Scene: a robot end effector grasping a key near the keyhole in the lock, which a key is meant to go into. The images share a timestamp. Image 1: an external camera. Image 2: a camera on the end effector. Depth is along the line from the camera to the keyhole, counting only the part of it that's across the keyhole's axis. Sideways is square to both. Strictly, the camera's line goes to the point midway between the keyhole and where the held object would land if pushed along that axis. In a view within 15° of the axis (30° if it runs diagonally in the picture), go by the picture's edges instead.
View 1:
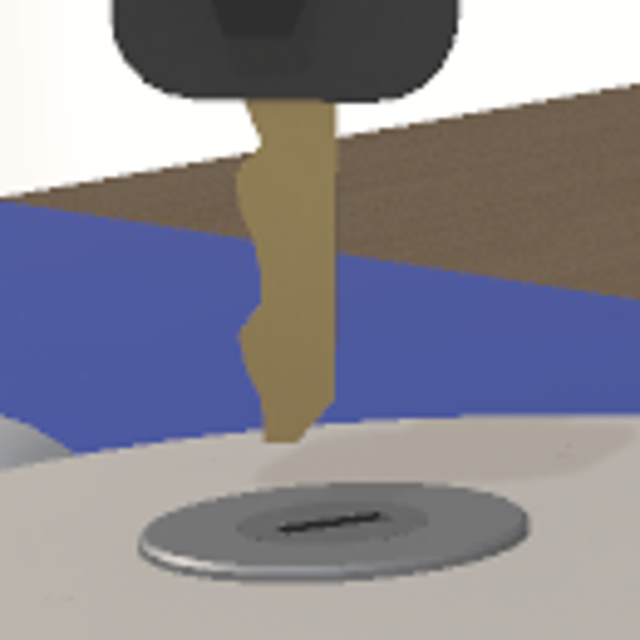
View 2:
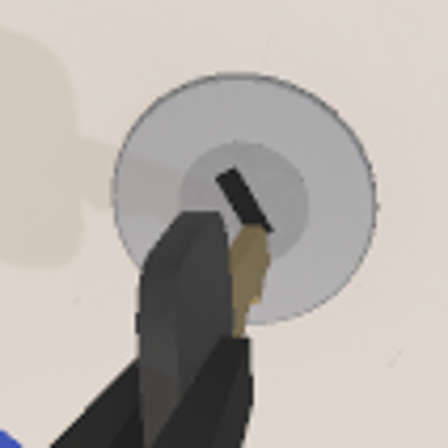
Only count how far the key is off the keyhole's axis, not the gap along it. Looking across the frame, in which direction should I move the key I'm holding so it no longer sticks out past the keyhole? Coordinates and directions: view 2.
To the left.
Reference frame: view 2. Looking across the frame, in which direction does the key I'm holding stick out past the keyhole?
To the right.
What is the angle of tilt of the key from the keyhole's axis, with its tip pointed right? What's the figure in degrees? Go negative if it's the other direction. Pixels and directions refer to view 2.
4
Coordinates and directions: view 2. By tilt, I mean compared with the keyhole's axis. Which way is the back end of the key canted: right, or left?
It's canted left.
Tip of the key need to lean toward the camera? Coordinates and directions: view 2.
Yes
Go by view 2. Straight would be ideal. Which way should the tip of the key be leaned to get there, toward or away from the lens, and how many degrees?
Toward the lens, 3°
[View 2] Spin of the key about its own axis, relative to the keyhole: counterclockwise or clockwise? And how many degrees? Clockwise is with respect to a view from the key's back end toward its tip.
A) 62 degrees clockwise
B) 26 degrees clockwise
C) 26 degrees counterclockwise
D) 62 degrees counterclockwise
B
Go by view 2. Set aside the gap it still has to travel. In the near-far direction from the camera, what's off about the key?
It's too far from the camera.
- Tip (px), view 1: [281, 440]
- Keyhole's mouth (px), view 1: [333, 523]
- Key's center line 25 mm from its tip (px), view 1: [284, 74]
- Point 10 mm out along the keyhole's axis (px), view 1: [324, 379]
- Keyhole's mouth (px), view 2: [244, 204]
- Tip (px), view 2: [259, 253]
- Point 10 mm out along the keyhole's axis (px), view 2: [232, 237]
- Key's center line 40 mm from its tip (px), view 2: [180, 391]
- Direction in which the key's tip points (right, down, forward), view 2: [0.00, -0.33, 0.94]
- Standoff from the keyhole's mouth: 6.3 mm
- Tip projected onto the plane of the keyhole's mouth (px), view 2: [265, 232]
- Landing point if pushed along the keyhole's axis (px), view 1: [286, 531]
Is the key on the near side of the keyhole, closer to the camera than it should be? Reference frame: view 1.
Yes
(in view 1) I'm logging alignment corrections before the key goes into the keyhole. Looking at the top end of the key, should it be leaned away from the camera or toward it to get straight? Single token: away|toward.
toward
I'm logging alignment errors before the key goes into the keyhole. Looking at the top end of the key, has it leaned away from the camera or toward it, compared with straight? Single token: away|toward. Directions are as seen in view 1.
away
